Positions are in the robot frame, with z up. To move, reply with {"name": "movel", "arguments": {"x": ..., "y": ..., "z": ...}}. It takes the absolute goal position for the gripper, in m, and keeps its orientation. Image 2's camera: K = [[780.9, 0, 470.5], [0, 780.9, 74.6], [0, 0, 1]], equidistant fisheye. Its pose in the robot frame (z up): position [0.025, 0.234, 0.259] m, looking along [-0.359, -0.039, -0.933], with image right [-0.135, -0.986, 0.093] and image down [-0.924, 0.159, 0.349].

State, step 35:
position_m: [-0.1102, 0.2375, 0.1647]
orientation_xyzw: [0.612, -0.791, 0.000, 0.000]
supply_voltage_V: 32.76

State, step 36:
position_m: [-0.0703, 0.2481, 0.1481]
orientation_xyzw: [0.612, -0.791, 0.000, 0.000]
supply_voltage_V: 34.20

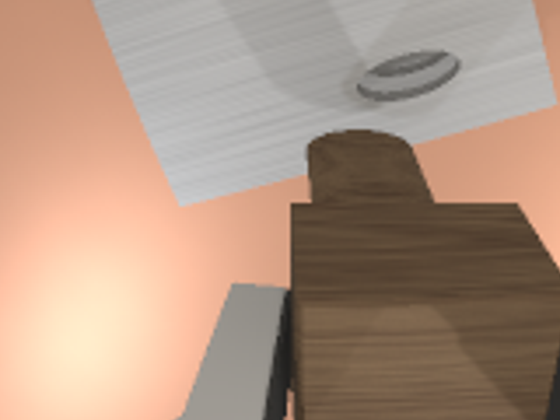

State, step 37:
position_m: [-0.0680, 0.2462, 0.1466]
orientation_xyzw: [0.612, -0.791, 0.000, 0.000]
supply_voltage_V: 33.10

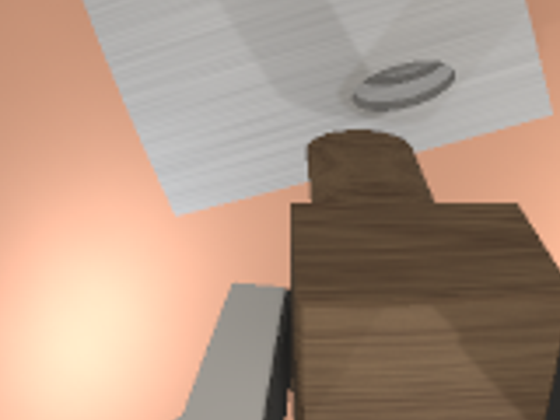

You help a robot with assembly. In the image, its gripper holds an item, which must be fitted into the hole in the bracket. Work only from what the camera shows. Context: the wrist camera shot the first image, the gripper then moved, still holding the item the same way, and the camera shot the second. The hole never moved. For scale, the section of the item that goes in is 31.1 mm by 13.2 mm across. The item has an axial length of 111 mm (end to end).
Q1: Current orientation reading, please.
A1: [0.612, -0.791, 0.000, 0.000]
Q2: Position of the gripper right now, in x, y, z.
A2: [-0.0680, 0.2462, 0.1466]
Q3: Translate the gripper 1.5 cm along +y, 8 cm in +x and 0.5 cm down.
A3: {"name": "movel", "arguments": {"x": 0.0120, "y": 0.2612, "z": 0.1416}}
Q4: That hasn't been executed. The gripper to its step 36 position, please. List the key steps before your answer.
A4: Now at [-0.0680, 0.2462, 0.1466]
Move by [-0.0023, 0.0019, 0.0015]
x: -0.0680 - 0.0023 = -0.0703
y: 0.2462 + 0.0019 = 0.2481
z: 0.1466 + 0.0015 = 0.1481
Answer: {"name": "movel", "arguments": {"x": -0.0703, "y": 0.2481, "z": 0.1481}}
